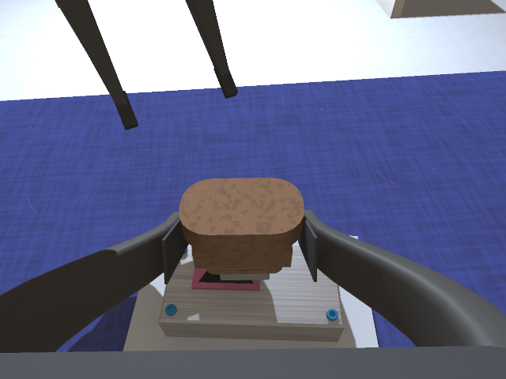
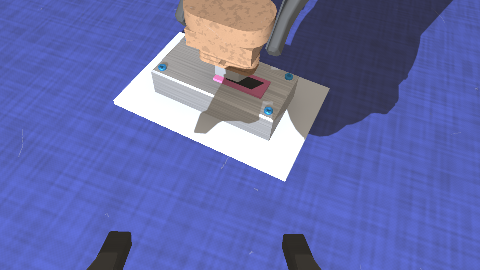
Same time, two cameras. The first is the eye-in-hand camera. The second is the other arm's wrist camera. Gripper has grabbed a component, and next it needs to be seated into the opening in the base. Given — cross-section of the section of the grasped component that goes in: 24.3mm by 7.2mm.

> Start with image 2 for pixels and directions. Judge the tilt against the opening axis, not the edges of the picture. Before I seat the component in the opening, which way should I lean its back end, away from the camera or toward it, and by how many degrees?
Away from the camera, by 3.1 degrees.
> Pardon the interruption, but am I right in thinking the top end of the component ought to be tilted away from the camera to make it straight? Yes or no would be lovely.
Yes
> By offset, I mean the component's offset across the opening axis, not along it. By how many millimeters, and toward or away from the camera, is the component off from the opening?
3.6 mm away from the camera.
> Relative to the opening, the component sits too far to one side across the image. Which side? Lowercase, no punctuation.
left
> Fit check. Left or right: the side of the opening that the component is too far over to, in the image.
Left
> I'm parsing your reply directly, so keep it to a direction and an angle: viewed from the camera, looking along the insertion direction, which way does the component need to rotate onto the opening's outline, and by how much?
clockwise 2.6°
